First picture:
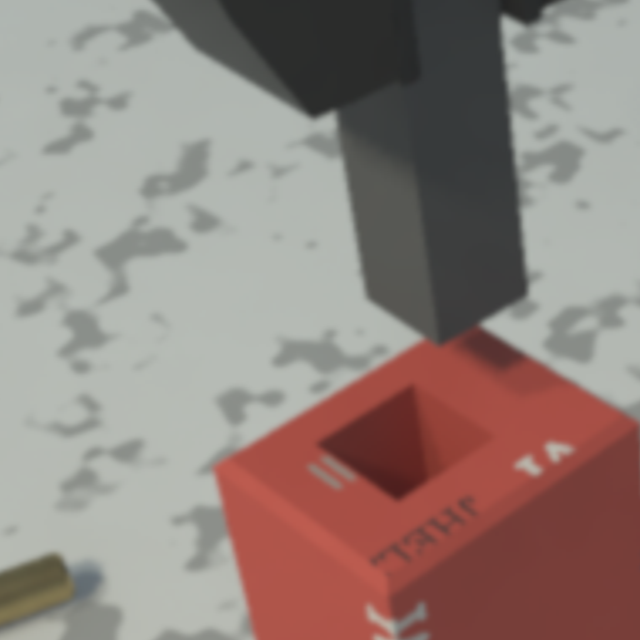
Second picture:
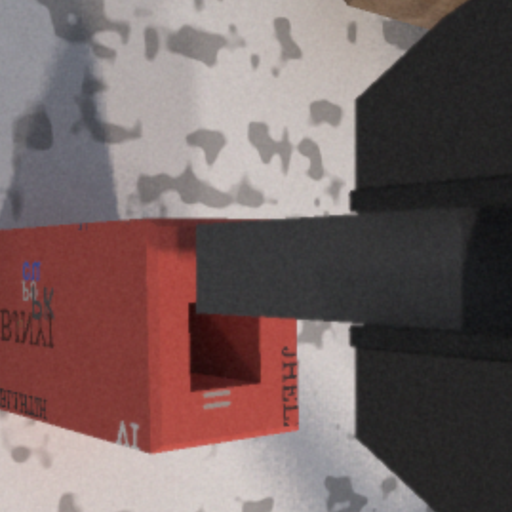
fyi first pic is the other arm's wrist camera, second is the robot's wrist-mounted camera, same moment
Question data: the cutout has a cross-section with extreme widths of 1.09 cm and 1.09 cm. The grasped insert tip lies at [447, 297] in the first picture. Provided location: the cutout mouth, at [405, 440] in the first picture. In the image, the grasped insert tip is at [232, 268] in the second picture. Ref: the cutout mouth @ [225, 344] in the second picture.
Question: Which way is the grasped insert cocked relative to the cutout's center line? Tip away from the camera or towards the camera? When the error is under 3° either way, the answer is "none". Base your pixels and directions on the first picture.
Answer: none
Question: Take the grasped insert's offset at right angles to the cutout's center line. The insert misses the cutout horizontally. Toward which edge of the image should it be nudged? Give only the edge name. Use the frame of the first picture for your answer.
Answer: left
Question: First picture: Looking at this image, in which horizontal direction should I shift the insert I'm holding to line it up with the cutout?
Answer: To the left.
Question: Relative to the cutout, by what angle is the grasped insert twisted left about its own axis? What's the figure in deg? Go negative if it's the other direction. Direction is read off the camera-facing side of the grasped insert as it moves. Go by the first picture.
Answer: 2
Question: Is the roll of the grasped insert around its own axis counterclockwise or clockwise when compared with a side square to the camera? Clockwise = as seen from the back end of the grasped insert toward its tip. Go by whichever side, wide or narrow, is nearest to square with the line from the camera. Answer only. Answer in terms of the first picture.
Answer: counterclockwise
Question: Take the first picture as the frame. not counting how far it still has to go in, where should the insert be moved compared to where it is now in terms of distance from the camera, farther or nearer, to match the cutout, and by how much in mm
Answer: nearer, 9.1 mm
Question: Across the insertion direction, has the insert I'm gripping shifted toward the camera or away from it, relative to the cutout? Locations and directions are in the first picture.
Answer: It has shifted away from the camera.
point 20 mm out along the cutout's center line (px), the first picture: [374, 247]
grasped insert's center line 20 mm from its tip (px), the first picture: [420, 95]
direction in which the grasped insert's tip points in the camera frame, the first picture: [0.02, 0.77, 0.64]
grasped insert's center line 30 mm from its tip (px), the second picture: [427, 268]
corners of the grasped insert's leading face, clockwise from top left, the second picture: [196, 224], [265, 226], [265, 310], [196, 312]
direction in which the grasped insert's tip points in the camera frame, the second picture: [-0.58, 0.00, 0.81]
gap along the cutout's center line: 7.6 mm
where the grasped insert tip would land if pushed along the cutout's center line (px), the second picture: [194, 268]
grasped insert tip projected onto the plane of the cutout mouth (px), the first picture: [456, 366]
